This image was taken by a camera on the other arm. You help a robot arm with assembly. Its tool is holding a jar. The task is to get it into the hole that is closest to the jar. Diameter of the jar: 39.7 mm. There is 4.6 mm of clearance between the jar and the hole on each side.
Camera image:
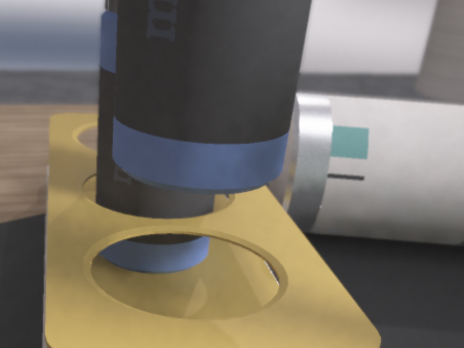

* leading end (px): [196, 166]
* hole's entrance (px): [185, 266]
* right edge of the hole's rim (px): [279, 276]
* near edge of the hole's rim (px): [179, 315]
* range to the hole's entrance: 17.1 cm
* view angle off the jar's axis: 72°
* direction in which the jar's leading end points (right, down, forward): [-0.06, 0.86, 0.51]
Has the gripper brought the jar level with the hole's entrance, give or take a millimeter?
no
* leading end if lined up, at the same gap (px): [195, 164]
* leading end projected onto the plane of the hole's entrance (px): [185, 269]
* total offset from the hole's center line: 1.7 mm
